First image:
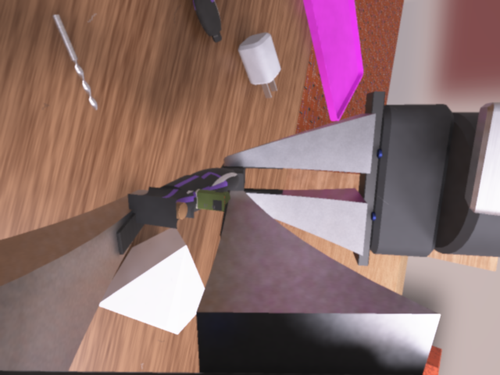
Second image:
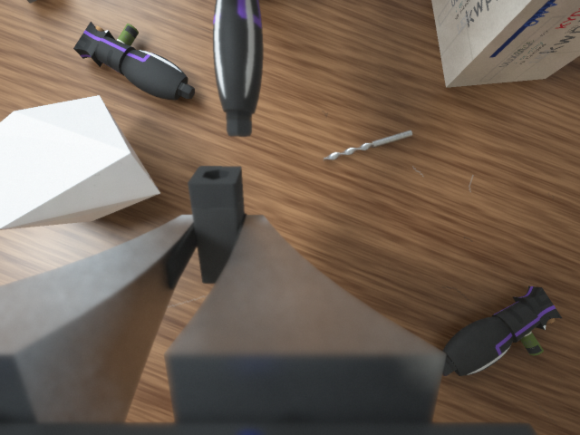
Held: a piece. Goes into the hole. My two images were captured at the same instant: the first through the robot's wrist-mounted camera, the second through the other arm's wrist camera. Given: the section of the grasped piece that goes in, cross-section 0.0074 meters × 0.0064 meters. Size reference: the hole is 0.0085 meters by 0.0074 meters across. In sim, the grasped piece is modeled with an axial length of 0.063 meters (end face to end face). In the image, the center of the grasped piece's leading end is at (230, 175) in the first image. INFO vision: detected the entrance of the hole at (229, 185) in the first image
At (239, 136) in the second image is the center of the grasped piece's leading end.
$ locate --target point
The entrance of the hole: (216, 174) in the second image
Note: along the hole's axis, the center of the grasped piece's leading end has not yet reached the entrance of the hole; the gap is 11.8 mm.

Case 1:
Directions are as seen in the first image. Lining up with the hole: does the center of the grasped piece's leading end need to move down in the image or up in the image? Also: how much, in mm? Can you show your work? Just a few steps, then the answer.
Tip at (230, 175), hole at (229, 185)
Gap along the axis ≈ 11.8 mm
Pushed straight in, it lands at (232, 170)
Its miss has a component of 14.3 px up in the image
Scale that way ≈ 1.82 px/mm
Offset = 14.3 / 1.82 = 7.9 mm
=> 7.9 mm down
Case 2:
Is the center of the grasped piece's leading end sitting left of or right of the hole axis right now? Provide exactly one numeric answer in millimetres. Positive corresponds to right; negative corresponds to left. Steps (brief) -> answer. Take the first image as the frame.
Tip at (230, 175), hole at (229, 185)
Gap along the axis ≈ 11.8 mm
Pushed straight in, it lands at (232, 170)
Its miss has a component of 2.9 px right
Scale that way ≈ 1.85 px/mm
Offset = 2.9 / 1.85 = 1.6 mm
=> 1.6
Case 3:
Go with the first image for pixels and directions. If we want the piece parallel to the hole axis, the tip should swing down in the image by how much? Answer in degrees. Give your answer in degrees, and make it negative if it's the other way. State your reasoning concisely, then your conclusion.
Tip at (230, 175)
50 mm back along its center line: (175, 200)
If it were straight, that would be at (218, 204)
The difference has a component of 2.2 px up in the image
At about 2.83 px/mm, that's 2.2 / 2.83 = 0.8 mm
Its rear end leans asin(0.8 / 50) = 1° that way, so its tip points down in the image
=> -1
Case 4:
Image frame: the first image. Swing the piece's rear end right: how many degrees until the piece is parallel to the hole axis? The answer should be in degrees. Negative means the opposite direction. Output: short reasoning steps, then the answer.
Tip at (230, 175)
50 mm back along its center line: (175, 200)
If it were straight, that would be at (218, 204)
The difference has a component of 43.7 px left
At about 2.92 px/mm, that's 43.7 / 2.92 = 15.0 mm
Its rear end leans asin(15.0 / 50) = 17° that way, so its tip points right
=> 17
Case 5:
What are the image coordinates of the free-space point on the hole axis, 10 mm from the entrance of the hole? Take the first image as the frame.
(228, 189)
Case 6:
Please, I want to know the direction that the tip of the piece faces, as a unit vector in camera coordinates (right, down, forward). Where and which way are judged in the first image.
[0.33, -0.21, 0.92]
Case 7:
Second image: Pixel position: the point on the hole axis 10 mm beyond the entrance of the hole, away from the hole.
(212, 141)
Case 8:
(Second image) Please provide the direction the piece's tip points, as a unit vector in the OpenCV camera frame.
[-0.02, 0.98, 0.19]
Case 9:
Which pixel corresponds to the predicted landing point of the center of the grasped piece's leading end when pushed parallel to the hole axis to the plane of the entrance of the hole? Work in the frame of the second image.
(242, 176)
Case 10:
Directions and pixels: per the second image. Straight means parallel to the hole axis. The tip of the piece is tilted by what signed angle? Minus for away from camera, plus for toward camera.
+17°
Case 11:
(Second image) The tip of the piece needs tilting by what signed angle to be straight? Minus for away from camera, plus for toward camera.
-17°
